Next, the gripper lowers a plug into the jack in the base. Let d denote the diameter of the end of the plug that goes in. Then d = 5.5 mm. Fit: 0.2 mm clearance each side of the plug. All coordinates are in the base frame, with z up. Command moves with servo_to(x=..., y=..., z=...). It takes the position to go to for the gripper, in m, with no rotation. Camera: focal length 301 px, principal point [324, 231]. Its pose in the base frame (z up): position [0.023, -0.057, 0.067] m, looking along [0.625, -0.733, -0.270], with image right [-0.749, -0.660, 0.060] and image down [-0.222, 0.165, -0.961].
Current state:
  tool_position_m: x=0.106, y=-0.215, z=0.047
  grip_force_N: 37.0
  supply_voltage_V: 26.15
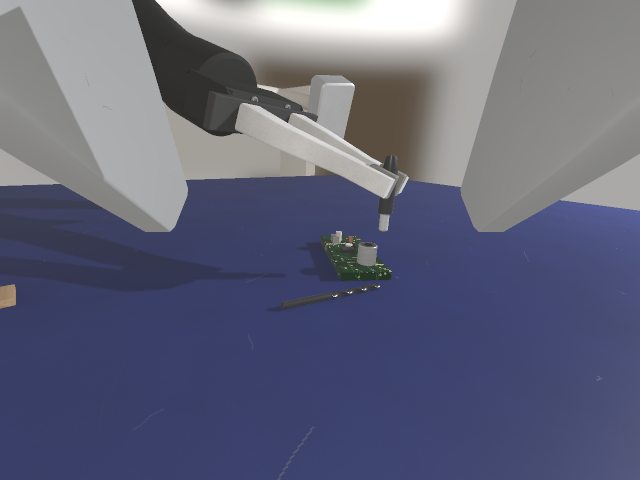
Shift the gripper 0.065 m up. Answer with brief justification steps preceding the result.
Now at x=0.106, y=-0.215, z=0.047
Move by x=0.000, y=0.000, z=0.065
x: 0.106 + 0.000 = 0.106
y: -0.215 + 0.000 = -0.215
z: 0.047 + 0.065 = 0.112
=> servo_to(x=0.106, y=-0.215, z=0.112)
